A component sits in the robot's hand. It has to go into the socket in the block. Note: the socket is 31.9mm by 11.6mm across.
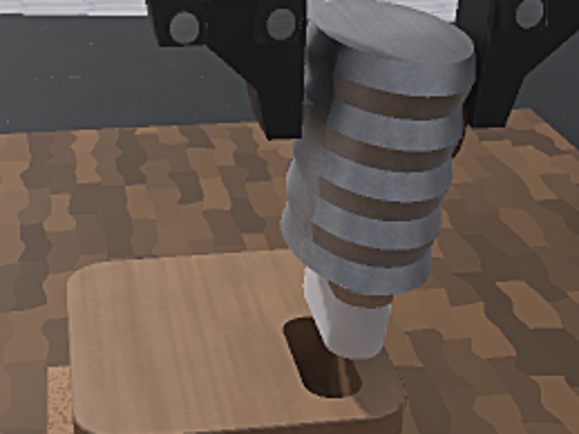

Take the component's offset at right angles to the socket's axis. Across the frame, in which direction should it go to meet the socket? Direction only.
left

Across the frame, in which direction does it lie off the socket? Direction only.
right

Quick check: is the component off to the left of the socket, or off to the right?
It's off to the right.

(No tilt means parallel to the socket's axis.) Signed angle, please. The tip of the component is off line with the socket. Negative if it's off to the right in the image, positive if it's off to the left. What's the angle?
5°

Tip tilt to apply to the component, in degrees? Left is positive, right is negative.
-5°

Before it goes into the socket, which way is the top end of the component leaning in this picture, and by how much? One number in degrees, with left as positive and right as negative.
-5°

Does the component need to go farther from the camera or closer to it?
Closer to the camera, by 3.7 mm.
